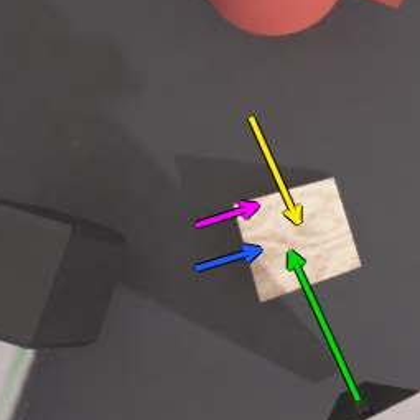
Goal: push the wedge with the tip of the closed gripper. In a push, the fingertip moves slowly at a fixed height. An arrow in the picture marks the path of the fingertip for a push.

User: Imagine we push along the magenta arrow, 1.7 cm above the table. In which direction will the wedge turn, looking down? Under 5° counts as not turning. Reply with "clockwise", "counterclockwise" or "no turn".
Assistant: clockwise
